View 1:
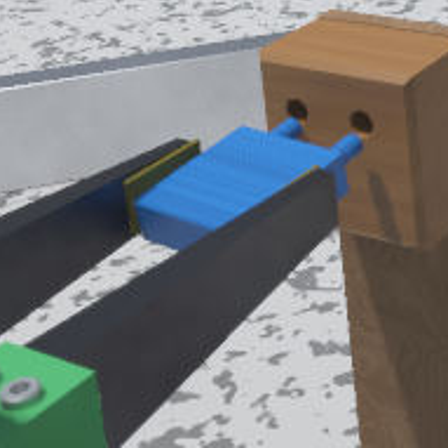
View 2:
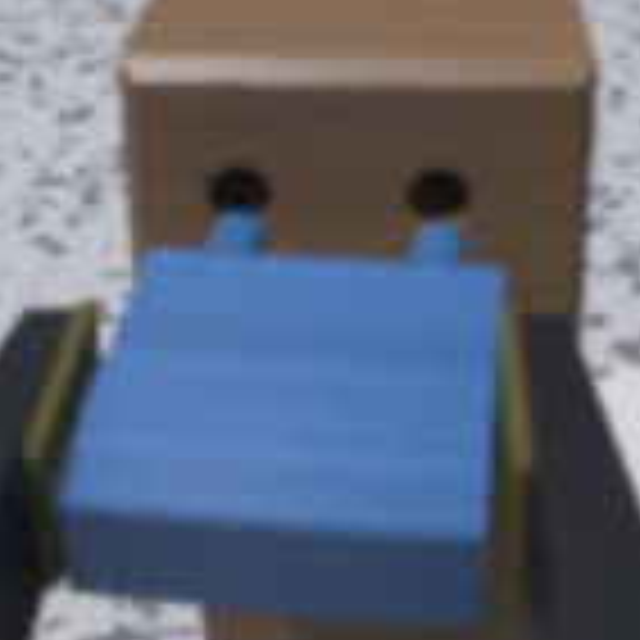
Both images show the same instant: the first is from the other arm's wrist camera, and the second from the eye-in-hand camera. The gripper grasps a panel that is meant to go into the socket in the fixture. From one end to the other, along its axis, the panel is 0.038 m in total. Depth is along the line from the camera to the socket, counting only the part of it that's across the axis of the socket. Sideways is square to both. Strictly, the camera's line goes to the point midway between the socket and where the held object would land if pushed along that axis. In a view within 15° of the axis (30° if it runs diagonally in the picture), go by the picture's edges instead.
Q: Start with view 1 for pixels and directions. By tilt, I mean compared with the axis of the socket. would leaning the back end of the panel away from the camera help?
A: no
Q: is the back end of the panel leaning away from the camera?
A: yes
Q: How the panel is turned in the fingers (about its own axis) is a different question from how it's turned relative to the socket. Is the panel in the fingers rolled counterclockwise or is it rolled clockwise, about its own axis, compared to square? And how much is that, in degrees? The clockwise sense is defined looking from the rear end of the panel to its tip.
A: 0°
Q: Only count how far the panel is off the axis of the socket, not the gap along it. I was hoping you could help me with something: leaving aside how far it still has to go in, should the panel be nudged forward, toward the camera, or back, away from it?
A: forward
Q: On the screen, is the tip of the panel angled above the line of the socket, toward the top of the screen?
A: Yes
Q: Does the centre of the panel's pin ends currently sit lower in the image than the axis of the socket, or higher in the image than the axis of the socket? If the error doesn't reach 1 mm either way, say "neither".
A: lower
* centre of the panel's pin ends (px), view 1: [326, 133]
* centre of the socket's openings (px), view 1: [328, 118]
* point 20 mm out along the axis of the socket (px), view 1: [264, 160]
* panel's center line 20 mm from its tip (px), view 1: [256, 186]
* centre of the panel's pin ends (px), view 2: [340, 236]
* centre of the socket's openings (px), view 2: [339, 198]
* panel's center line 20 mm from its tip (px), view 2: [304, 392]
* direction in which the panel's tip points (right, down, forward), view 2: [0.02, -0.47, 0.88]
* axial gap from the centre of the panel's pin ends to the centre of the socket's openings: 1 mm
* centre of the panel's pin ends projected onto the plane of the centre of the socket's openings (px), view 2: [341, 229]
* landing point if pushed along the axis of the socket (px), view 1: [330, 130]
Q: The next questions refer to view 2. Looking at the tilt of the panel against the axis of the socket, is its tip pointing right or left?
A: right
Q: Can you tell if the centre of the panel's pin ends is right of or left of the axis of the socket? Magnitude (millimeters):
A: 0 mm
